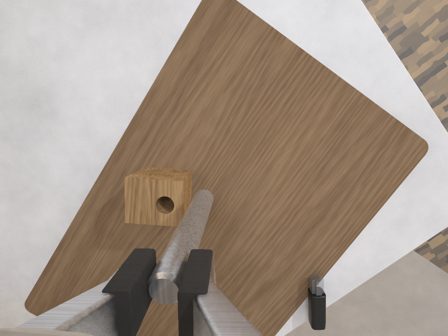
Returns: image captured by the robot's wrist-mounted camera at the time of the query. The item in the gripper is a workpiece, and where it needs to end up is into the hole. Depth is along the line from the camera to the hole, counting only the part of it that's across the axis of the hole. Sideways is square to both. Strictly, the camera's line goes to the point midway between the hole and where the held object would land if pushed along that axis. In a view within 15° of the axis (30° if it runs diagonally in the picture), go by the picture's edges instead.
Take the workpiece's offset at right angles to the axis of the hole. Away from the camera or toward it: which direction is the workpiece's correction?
Away from the camera.
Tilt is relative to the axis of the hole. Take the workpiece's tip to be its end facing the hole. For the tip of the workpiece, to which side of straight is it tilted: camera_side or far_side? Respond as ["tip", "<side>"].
["tip", "camera_side"]
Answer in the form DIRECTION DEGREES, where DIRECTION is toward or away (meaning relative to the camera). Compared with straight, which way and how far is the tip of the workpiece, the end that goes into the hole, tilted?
toward 5
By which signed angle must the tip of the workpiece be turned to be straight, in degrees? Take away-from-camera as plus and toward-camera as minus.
+5°
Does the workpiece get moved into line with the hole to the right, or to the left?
left
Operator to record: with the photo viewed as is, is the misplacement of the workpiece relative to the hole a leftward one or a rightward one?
Rightward
